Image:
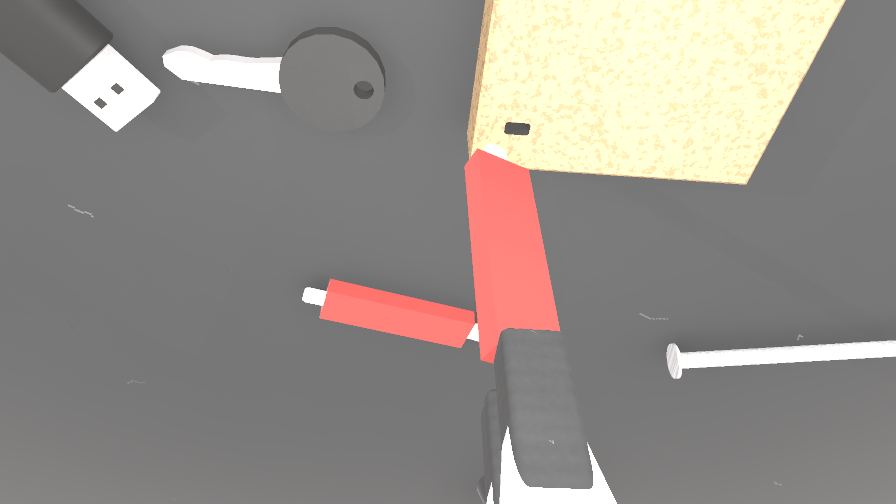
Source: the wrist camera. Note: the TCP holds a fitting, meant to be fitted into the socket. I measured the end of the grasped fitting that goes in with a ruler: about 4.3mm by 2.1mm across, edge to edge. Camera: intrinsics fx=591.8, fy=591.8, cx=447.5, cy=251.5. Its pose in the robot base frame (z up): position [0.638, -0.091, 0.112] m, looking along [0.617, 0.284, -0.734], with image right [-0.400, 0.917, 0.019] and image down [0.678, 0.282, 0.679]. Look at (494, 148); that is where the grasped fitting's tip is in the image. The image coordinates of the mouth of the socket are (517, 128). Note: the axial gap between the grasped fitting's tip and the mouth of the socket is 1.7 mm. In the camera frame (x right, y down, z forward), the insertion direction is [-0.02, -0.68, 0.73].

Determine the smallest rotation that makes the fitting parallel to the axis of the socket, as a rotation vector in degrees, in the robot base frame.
[3, -5, 0]
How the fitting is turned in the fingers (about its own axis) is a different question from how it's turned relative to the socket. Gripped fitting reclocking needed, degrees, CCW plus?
+22°
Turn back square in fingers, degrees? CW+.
-22°
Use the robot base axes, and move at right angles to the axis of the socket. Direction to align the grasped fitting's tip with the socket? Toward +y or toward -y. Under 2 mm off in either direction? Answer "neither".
+y
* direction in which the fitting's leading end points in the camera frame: [-0.04, -0.75, 0.67]
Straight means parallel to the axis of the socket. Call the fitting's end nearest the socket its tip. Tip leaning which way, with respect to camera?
Toward the camera.
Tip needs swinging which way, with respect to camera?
Away from the camera.
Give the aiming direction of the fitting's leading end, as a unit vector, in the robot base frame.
[-0.08, -0.05, -1.00]
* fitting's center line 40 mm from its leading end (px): (517, 318)
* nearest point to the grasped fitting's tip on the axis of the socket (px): (518, 133)
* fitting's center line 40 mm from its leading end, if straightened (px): (515, 301)
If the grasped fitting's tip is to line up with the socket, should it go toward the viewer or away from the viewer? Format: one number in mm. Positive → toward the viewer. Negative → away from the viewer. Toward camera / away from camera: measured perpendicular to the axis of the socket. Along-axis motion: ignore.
2.2
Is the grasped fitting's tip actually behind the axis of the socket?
yes
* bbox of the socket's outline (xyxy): [503, 121, 531, 135]
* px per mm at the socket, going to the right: 5.3
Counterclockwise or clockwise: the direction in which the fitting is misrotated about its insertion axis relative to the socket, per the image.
clockwise
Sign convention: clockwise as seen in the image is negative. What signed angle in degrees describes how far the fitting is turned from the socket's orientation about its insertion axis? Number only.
-23
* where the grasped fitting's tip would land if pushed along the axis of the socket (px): (493, 143)
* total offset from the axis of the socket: 5.5 mm
